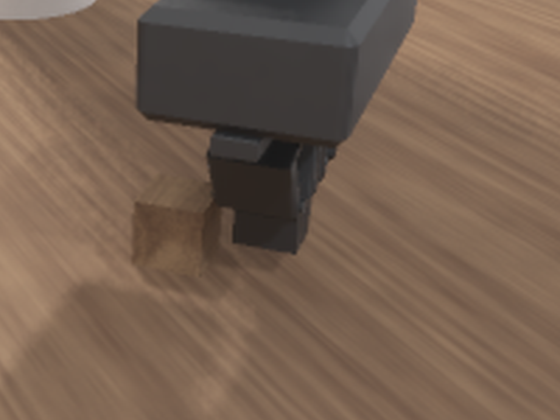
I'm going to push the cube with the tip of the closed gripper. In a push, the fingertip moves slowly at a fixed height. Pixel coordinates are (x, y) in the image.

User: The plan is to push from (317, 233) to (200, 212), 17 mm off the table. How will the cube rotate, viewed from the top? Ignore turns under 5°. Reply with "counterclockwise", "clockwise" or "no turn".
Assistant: no turn
